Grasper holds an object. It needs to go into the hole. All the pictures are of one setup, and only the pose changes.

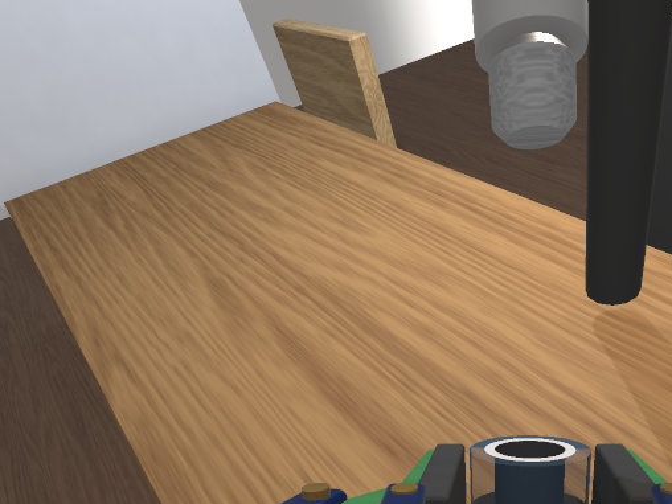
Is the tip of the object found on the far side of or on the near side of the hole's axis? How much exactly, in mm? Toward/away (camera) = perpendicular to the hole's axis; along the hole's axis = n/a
0.1 mm to the far side
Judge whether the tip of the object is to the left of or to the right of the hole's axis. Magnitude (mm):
0.0 mm
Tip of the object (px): (534, 138)
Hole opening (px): (530, 449)
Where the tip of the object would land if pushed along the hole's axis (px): (529, 448)

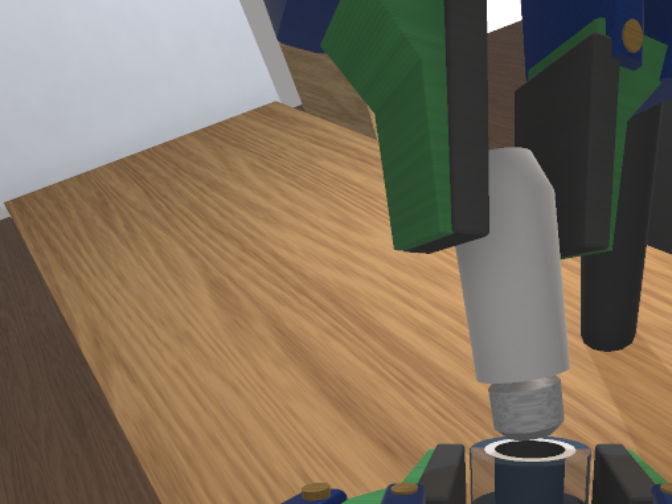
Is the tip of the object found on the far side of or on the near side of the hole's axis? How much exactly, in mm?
0.0 mm
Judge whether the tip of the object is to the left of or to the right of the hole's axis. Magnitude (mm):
0.0 mm
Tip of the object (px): (530, 432)
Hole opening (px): (530, 449)
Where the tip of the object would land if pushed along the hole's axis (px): (530, 448)

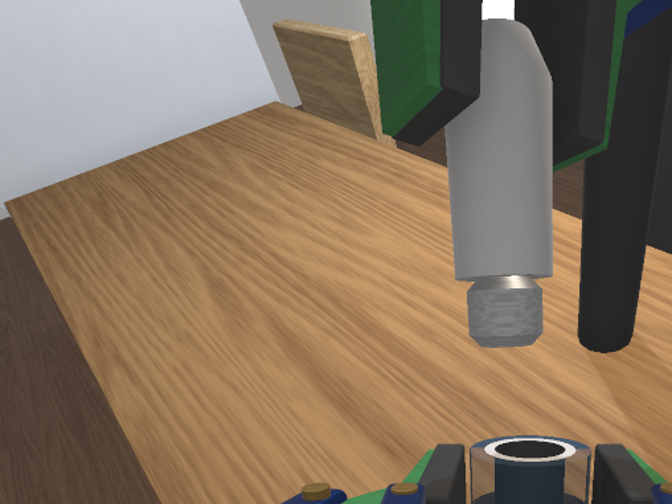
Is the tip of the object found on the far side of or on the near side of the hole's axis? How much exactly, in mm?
1.7 mm to the far side
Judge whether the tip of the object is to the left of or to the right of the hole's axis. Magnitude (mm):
5.6 mm left
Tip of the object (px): (506, 345)
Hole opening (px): (530, 449)
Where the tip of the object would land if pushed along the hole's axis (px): (506, 447)

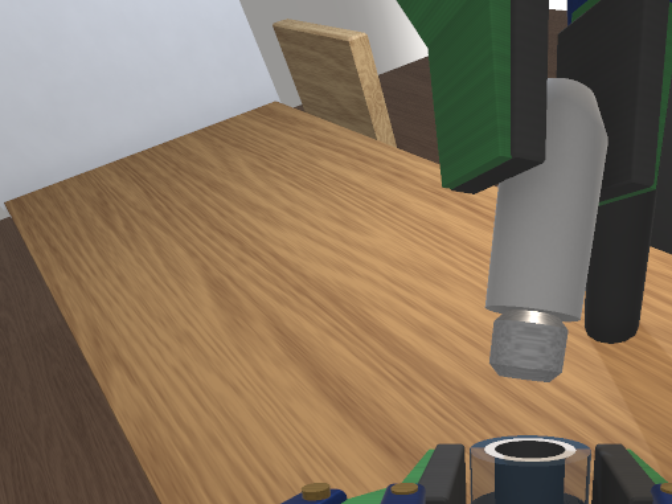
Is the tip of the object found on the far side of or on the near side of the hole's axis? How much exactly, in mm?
0.4 mm to the near side
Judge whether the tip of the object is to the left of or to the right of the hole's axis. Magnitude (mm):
1.6 mm left
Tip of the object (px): (524, 379)
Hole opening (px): (530, 449)
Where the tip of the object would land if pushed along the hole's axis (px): (523, 449)

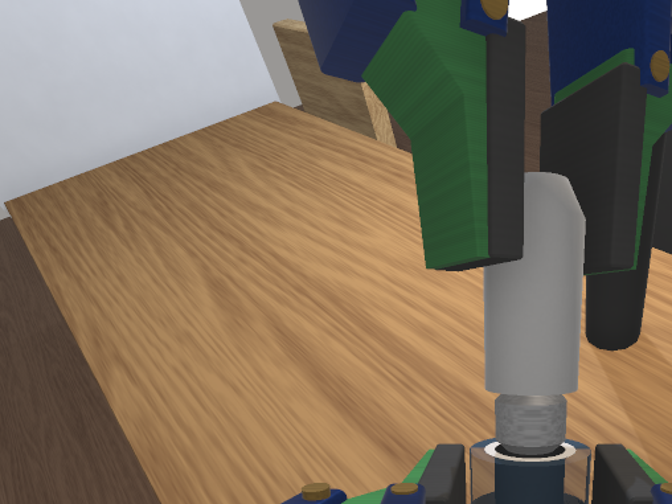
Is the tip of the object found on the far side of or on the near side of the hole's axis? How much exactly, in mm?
0.1 mm to the near side
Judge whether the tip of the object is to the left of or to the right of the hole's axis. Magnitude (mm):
0.0 mm
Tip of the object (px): (530, 448)
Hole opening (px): (530, 449)
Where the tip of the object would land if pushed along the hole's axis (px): (530, 449)

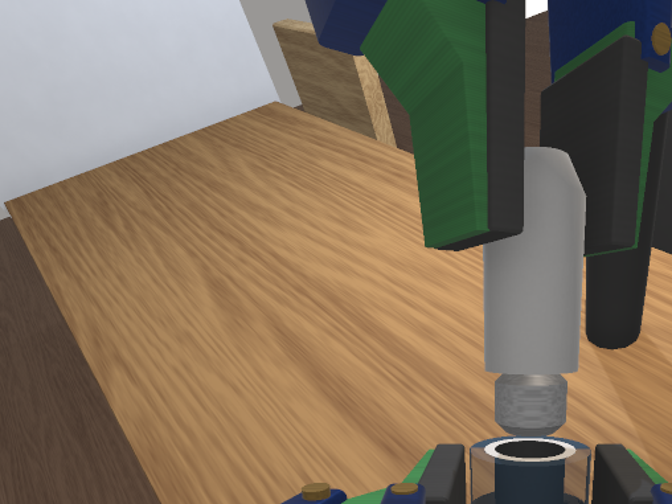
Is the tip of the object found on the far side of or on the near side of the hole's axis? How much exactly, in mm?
0.1 mm to the far side
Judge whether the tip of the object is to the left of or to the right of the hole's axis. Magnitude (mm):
0.0 mm
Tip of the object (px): (530, 431)
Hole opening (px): (530, 449)
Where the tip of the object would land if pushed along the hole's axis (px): (529, 448)

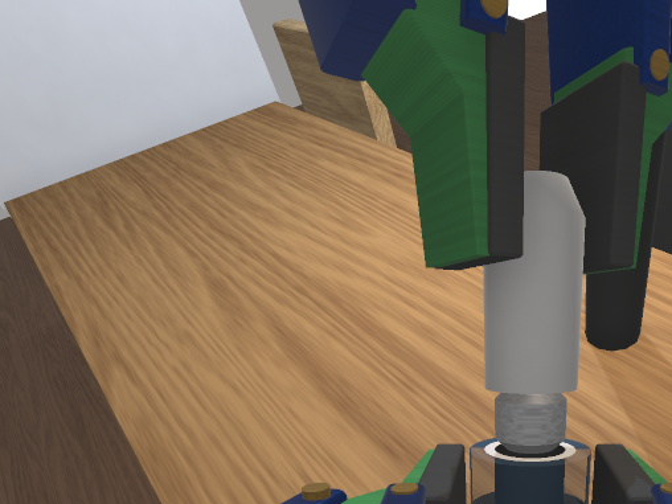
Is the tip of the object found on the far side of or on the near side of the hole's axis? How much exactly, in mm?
0.0 mm
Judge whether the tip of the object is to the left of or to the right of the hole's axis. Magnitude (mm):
0.0 mm
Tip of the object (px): (530, 447)
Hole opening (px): (530, 449)
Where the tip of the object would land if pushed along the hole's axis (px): (530, 449)

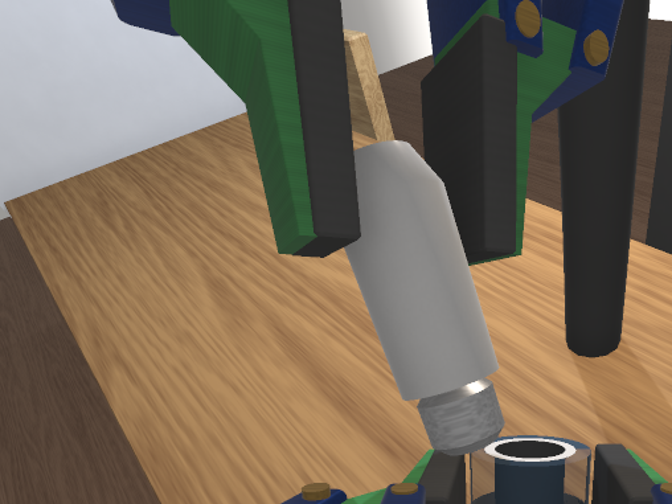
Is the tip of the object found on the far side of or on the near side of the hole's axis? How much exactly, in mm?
8.7 mm to the near side
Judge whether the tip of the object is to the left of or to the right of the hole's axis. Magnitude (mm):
13.2 mm left
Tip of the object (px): (471, 444)
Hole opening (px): (530, 449)
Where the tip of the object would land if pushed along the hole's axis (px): (472, 459)
